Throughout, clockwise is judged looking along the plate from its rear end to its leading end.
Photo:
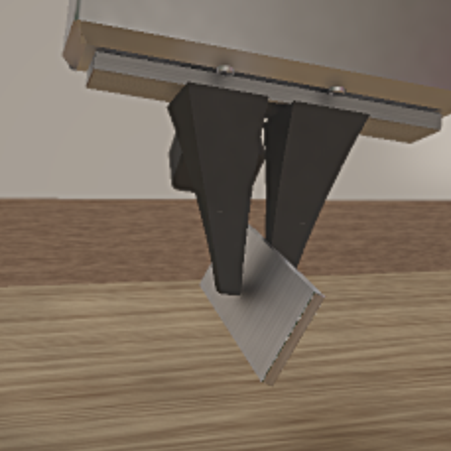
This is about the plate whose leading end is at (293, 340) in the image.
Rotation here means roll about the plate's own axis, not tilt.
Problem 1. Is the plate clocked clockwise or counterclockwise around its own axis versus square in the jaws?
counterclockwise
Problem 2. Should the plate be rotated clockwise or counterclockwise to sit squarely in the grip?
clockwise
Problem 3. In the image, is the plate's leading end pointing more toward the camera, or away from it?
toward
